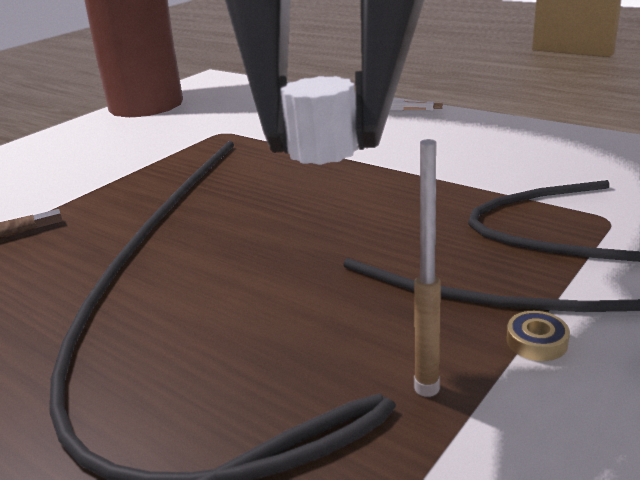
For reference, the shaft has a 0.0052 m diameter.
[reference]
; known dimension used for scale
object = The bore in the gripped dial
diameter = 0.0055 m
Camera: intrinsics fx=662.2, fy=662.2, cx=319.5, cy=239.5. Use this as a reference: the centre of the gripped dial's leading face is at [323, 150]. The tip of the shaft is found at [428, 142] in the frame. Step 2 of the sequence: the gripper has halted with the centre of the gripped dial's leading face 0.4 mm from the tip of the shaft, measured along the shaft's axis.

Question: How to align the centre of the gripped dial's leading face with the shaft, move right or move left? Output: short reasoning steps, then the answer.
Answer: Bottom at [323, 150], shaft at [428, 142]
Gap along the axis ≈ 0.4 mm
Pushed straight on, it lands at [323, 151]
Its miss has a component of 105.2 px left
Scale that way ≈ 3.17 px/mm
Offset = 105.2 / 3.17 = 33.2 mm
So: Right
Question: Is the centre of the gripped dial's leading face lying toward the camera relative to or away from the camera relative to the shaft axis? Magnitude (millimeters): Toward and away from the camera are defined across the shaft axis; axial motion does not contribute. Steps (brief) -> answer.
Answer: Bottom at [323, 150], shaft at [428, 142]
Gap along the axis ≈ 0.4 mm
Pushed straight on, it lands at [323, 151]
Its miss has a component of 4.6 px toward the camera
Scale that way ≈ 1.19 px/mm
Offset = 4.6 / 1.19 = 3.9 mm
So: Toward, 3.9 mm
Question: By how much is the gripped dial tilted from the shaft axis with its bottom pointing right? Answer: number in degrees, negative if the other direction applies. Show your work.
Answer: Bottom at [323, 150]
20 mm back along its center line: [317, 88]
If it were straight, that would be at [318, 89]
The difference has a component of 0.7 px left
At about 3.3 px/mm, that's 0.7 / 3.3 = 0.2 mm
Its upper end leans asin(0.2 / 20) = 1° that way, so its bottom points right
So: 1
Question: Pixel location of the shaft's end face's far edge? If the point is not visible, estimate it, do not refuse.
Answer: [427, 139]
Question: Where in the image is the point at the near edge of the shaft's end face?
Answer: [428, 145]
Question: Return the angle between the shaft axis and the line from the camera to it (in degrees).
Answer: 68 degrees
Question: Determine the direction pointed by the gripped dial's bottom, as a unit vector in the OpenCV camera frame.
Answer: [0.09, 0.87, 0.48]
